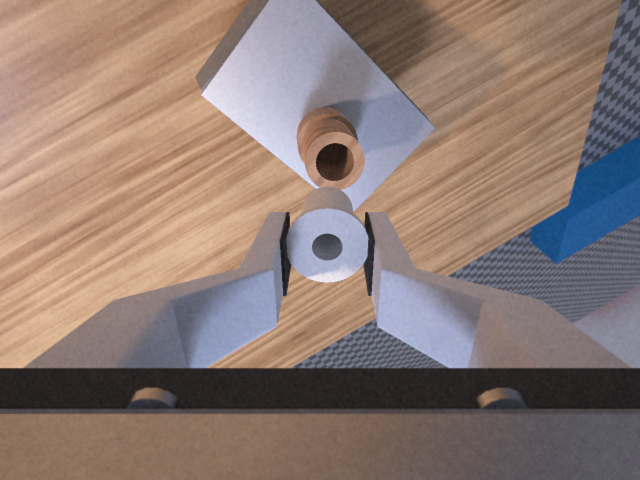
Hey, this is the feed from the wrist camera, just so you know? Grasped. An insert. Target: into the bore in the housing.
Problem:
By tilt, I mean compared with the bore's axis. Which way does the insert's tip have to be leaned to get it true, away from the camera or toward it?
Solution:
Toward

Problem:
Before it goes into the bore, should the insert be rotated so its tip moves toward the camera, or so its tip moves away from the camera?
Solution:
It should be rotated so its tip moves toward the camera.

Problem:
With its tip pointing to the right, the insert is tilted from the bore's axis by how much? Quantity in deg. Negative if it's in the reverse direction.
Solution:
5

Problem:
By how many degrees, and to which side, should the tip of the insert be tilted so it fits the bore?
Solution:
5° to the left

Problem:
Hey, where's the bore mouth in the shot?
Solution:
(335, 162)

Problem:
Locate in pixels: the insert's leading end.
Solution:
(327, 210)

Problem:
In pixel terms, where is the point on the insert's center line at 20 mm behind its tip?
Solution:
(327, 245)

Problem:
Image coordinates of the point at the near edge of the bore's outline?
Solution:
(329, 144)

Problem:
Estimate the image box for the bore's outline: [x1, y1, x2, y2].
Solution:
[315, 143, 354, 181]

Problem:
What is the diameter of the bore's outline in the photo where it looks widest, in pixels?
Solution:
39 px

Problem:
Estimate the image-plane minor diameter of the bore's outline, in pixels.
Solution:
37 px

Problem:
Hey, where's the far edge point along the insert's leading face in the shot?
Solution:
(334, 232)

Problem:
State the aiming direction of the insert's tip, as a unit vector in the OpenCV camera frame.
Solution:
[0.00, -0.46, 0.89]

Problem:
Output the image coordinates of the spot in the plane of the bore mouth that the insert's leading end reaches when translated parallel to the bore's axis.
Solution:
(316, 164)

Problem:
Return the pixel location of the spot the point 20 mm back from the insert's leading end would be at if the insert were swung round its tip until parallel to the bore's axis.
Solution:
(335, 246)

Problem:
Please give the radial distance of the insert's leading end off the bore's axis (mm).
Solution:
7.1 mm
